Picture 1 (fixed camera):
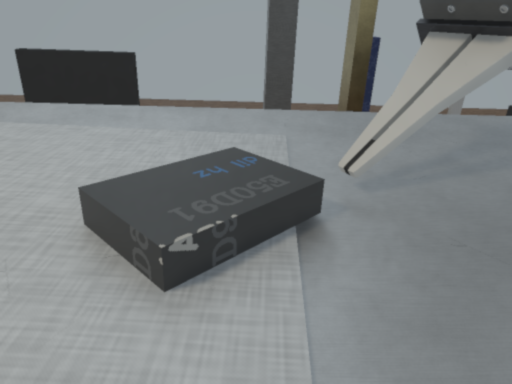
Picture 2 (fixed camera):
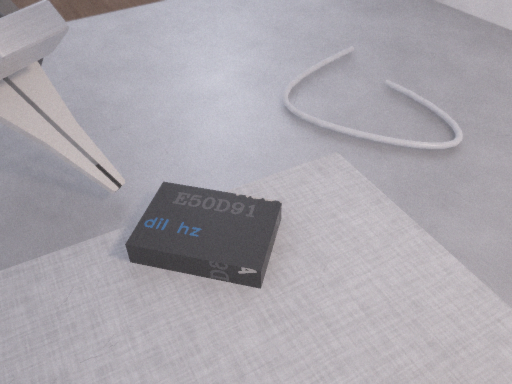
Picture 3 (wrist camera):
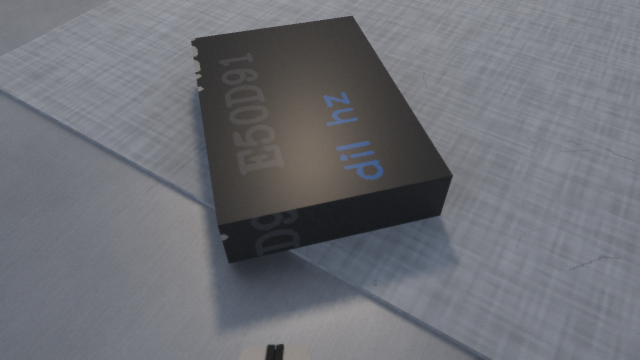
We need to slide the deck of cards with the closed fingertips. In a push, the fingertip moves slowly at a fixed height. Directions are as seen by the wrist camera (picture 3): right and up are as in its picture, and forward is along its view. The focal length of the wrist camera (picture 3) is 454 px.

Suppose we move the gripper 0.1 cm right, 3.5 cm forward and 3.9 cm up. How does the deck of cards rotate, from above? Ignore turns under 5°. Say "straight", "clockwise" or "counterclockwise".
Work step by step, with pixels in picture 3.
The push goes from [276, 355] to [290, 186].
In picture 3, it goes mostly up.
The center of mass is at [301, 117]. Projected to the push's height, it's at [301, 112].
The push's line passes through the center of mass.
Pushing up, through the center of mass, slides it with almost no turn.
Answer: straight
